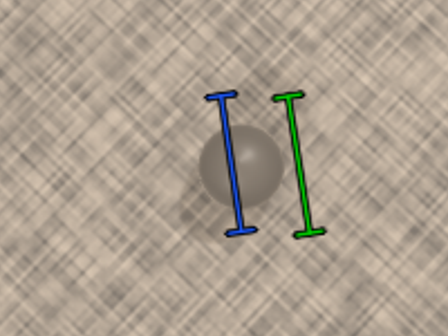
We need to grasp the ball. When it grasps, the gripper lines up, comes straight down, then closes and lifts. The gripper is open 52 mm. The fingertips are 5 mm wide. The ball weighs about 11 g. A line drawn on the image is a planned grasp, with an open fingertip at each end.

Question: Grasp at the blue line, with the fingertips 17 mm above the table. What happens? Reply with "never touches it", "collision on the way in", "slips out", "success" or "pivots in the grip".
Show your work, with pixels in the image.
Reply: Open fingertips: (221, 95) and (241, 231)
Way in: clear.
The fingers overlap it by 16 mm from their tips.
Width at the pads: 32 mm
Once gripped, the pads press on it about 10° from head-on.
Weight: about 11 g
Center of mass: (241, 166), 4 mm horizontally from the middle of where it's gripped
The pads can hold that.
Answer: success
